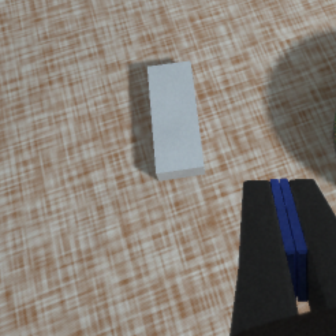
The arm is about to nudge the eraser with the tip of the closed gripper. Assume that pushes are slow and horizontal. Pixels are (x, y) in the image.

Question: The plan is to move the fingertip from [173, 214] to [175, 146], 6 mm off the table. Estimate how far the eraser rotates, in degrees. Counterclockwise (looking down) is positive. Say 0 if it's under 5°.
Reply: 0
